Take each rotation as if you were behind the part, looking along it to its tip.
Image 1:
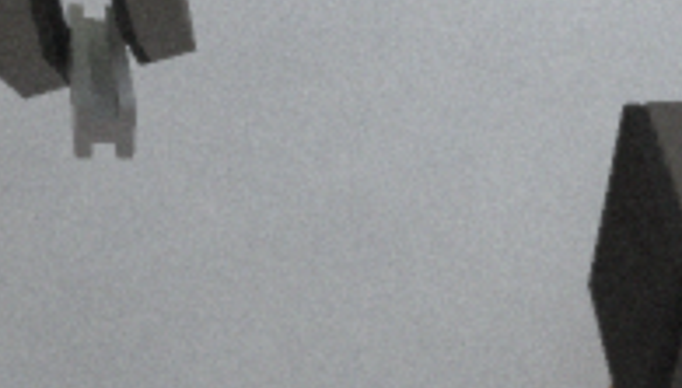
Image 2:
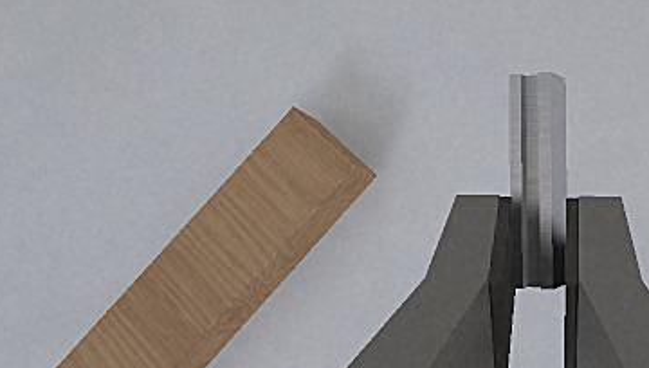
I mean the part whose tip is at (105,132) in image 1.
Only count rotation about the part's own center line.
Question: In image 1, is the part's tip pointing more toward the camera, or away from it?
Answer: Toward

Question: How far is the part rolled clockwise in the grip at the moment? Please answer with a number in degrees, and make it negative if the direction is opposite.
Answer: -20
